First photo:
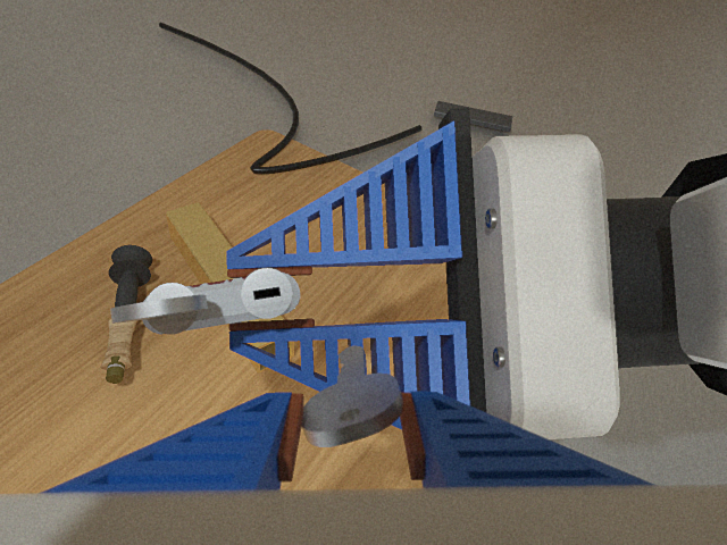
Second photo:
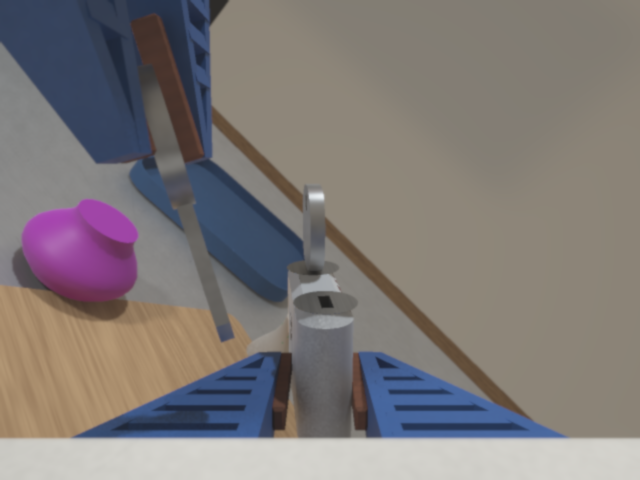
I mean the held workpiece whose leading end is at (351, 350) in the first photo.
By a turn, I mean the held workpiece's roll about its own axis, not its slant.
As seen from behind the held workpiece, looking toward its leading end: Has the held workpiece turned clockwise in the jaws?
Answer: no
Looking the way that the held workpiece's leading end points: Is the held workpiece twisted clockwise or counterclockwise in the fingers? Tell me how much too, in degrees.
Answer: 18 degrees counterclockwise
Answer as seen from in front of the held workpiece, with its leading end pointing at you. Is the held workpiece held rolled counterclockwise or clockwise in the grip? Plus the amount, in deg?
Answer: 18 degrees clockwise
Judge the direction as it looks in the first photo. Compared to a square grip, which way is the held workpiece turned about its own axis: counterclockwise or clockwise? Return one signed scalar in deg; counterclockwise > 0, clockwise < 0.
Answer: 18
